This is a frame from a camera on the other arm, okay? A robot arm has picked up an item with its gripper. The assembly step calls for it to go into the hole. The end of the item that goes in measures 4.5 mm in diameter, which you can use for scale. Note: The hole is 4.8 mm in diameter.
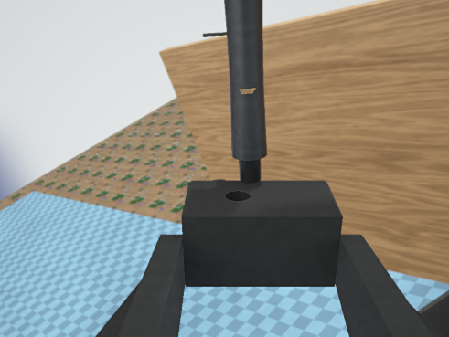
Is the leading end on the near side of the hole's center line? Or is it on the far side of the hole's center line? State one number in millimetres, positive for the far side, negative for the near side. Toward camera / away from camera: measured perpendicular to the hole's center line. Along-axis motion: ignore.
7.8
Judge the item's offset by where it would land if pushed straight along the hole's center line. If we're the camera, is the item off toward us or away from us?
away from us
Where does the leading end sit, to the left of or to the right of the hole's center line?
Right
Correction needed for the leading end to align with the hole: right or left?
Left
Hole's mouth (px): x=237, y=195
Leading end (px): x=250, y=179
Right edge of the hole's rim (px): x=250, y=195
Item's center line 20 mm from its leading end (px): x=246, y=80
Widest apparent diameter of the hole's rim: 25 px
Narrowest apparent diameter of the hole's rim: 10 px
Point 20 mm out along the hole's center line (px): x=238, y=90
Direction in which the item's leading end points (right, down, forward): [0.05, 0.89, 0.46]
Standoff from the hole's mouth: 0.3 mm
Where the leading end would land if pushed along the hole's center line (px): x=250, y=180
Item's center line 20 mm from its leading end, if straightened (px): x=252, y=80
